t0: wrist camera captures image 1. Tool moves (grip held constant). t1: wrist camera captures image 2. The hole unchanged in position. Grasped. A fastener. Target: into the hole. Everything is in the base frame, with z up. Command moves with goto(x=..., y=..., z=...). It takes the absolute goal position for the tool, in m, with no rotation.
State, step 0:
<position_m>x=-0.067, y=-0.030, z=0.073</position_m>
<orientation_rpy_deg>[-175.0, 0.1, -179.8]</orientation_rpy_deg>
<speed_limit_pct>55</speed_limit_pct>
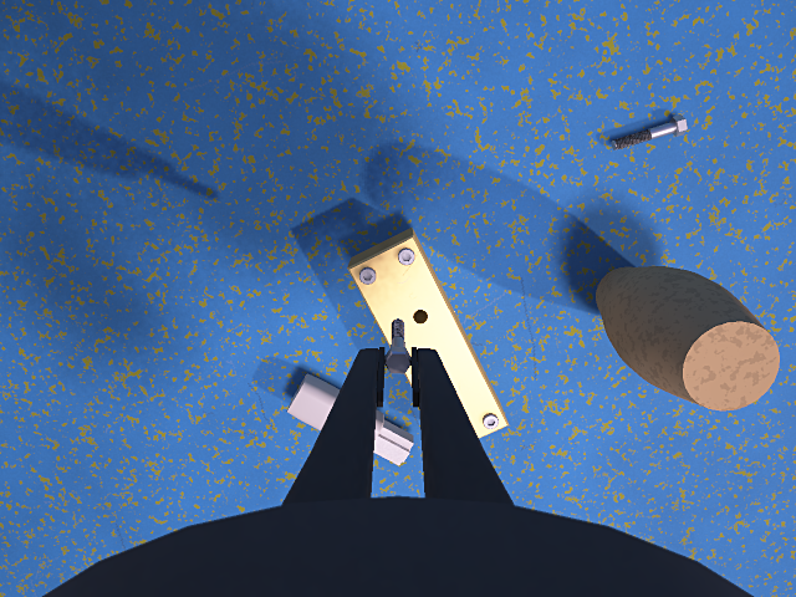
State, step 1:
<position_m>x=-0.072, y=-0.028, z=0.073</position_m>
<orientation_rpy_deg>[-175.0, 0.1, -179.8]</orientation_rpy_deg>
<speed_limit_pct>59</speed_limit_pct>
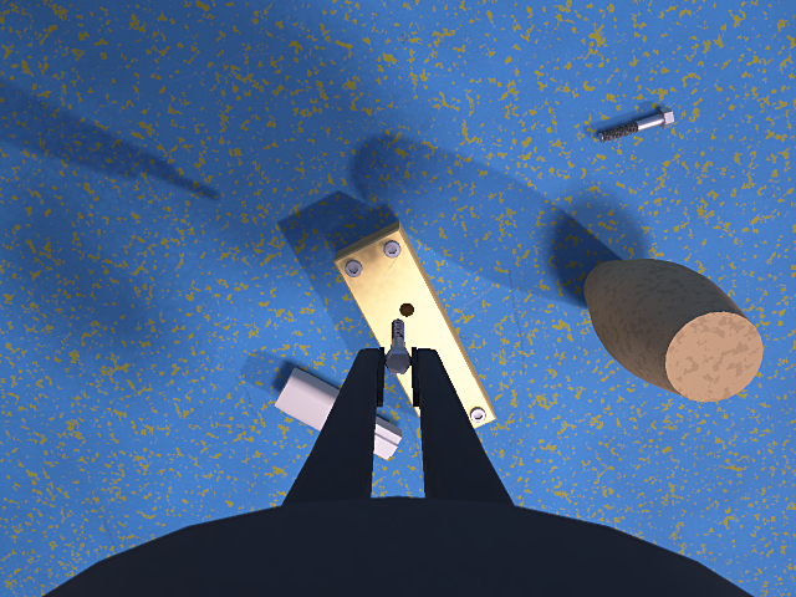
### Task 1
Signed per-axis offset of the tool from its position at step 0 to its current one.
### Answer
x=-0.005, y=0.002, z=0.000
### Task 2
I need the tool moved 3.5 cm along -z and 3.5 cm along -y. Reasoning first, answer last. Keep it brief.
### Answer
Now at x=-0.072, y=-0.028, z=0.073
Move by x=0.000, y=-0.035, z=-0.035
x: -0.072 + 0.000 = -0.072
y: -0.028 - 0.035 = -0.063
z: 0.073 - 0.035 = 0.038
Answer: goto(x=-0.072, y=-0.063, z=0.038)
